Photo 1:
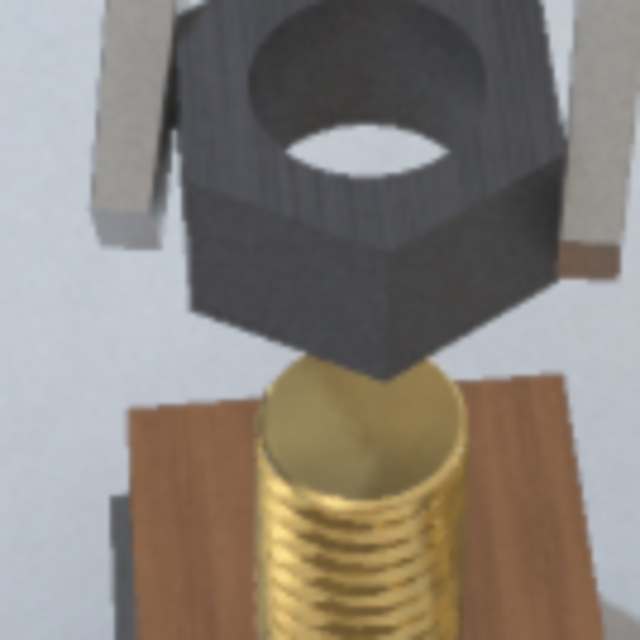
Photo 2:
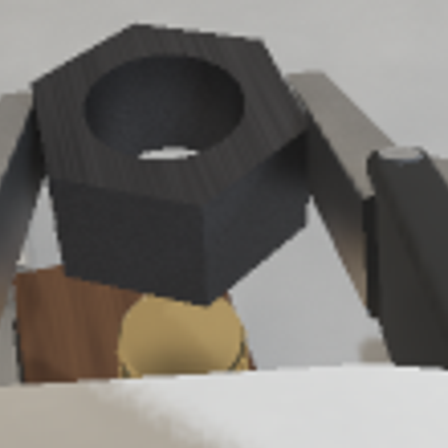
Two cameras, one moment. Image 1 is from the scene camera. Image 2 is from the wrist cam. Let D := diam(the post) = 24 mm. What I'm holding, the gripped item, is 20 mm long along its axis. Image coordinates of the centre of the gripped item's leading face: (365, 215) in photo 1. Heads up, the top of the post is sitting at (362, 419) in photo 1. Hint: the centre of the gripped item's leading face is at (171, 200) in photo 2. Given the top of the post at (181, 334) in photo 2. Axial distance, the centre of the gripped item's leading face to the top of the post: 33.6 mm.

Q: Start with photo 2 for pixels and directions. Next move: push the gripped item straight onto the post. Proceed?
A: Yes. It's lined up and straight, so guide it straight on.
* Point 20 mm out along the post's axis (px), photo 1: (364, 300)
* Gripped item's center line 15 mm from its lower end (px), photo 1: (367, 118)
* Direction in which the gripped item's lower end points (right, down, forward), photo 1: [-0.05, 0.79, 0.62]
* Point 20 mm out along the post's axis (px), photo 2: (175, 257)
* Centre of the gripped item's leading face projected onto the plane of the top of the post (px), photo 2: (181, 335)
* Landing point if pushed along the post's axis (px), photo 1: (362, 417)
